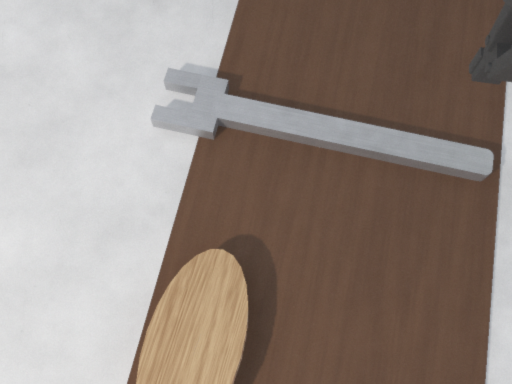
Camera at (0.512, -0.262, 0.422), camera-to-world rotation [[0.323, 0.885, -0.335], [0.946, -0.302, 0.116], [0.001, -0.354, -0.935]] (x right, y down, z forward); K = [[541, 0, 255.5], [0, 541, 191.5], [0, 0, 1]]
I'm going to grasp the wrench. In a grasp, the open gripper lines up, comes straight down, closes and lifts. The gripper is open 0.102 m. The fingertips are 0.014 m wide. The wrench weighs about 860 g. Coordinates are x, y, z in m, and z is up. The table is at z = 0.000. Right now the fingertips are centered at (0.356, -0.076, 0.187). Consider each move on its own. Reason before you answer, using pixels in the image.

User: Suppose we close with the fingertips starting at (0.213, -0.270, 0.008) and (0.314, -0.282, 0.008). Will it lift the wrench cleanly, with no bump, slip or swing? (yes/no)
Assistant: Open fingertips: (139, 63) and (155, 164)
Their height above the table: 0.008 m
Way in: clear.
The fingers overlap it by 0.006 m from their tips.
They meet a corner or a slope.
That's too steep for friction to hold.
Answer: no

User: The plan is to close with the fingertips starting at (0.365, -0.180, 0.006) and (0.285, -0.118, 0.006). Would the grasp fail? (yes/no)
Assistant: Open fingertips: (291, 183) and (326, 82)
Their height above the table: 0.006 m
Way in: clear.
The fingers overlap it by 0.008 m from their tips.
Width at the pads: 0.025 m
Once gripped, the pads press on it about 5° from head-on.
Weight: about 860 g
Center of mass: (305, 127), 0.004 m horizontally from the middle of where it's gripped
The pads can hold that.
Answer: no

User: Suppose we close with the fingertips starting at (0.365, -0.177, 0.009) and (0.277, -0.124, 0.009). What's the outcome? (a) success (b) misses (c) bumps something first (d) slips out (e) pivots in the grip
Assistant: Open fingertips: (295, 180) and (316, 76)
Their height above the table: 0.009 m
Way in: clear.
The fingers overlap it by 0.006 m from their tips.
Width at the pads: 0.023 m
Once gripped, the pads press on it head-on.
Weight: about 860 g
Center of mass: (305, 127), 0.000 m horizontally from the middle of where it's gripped
The pads can hold that.
Answer: a

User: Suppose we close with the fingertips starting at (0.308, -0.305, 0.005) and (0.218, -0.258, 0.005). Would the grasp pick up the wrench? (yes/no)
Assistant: Open fingertips: (127, 168) and (154, 65)
Their height above the table: 0.005 m
Way in: clear.
Between the pads: nothing. They close 0.004 m to the side of it.
Answer: no

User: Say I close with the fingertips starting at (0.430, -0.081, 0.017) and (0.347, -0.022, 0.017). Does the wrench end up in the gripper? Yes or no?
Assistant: Open fingertips: (438, 212) and (458, 103)
Their height above the table: 0.017 m
Way in: clear.
Between the pads: nothing. They close 0.003 m short of it.
Answer: No
